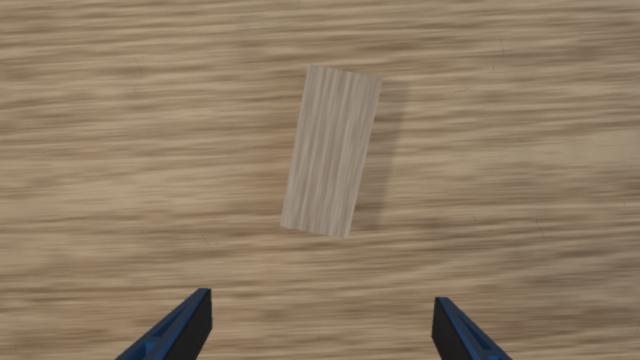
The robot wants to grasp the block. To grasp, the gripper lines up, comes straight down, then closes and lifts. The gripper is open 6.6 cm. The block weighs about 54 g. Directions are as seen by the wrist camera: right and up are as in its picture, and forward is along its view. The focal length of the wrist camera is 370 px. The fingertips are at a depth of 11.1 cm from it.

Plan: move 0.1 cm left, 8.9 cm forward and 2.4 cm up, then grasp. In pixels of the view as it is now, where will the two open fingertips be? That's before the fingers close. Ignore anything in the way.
(257, 207) and (379, 211)

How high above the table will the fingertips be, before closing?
3.4 cm

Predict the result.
The fingers miss it, and close on air.
